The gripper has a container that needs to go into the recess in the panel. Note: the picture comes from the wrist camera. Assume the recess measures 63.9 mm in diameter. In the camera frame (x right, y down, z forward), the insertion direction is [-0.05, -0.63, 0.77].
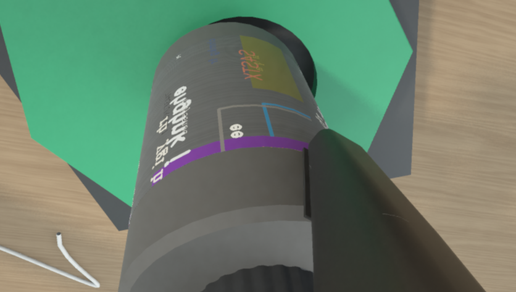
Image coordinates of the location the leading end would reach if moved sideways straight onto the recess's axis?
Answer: (244, 95)

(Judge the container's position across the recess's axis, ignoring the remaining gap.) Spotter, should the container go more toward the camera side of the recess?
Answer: No

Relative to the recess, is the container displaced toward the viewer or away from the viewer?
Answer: Toward the viewer

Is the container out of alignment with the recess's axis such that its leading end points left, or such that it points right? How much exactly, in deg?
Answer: Left, 5°

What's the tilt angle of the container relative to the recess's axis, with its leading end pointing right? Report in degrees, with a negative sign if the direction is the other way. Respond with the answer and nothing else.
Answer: -5

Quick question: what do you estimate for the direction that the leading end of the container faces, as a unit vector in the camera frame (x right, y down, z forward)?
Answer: [-0.14, -0.63, 0.77]

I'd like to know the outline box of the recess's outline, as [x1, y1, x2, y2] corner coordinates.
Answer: [170, 17, 317, 145]

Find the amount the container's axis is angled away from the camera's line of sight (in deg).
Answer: 31°

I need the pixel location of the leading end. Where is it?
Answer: (228, 93)

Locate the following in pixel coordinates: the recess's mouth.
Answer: (244, 89)

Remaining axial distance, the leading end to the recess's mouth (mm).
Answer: 4.7 mm

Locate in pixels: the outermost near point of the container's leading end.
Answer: (227, 25)

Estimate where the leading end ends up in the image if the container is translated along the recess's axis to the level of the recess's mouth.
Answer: (228, 87)
